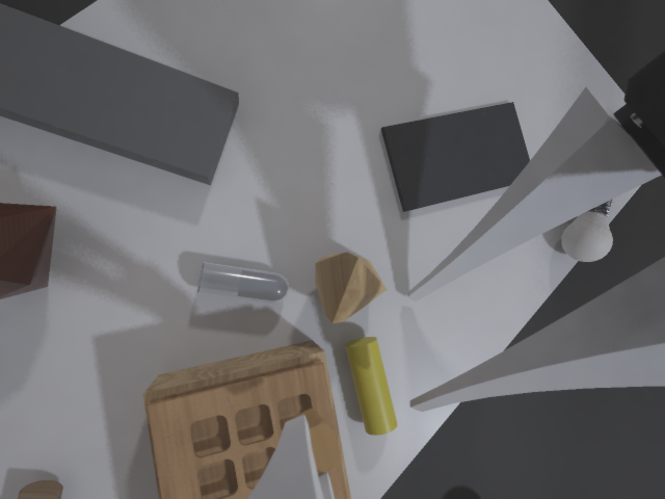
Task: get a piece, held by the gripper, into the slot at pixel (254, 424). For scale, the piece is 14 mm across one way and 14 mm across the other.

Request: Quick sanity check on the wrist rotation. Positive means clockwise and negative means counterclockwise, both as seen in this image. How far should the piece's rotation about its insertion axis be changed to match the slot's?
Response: 12°

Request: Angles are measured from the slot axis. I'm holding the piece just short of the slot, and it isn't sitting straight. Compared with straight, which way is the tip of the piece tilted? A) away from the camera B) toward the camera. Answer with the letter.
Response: A

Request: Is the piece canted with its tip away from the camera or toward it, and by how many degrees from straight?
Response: Tip away from the camera, 8°

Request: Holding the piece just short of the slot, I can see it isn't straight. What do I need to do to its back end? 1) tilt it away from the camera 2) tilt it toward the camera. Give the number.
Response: 1

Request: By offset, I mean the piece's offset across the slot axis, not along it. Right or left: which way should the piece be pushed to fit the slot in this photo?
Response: It should be pushed to the left.

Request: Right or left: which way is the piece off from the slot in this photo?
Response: It's off to the right.

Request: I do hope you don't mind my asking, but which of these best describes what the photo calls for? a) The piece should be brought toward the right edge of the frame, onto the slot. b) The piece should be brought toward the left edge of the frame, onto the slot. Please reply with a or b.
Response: b

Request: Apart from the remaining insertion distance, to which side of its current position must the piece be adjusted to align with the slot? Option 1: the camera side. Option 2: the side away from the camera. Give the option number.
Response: 2

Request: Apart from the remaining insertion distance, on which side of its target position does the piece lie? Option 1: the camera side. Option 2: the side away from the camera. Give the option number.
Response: 1
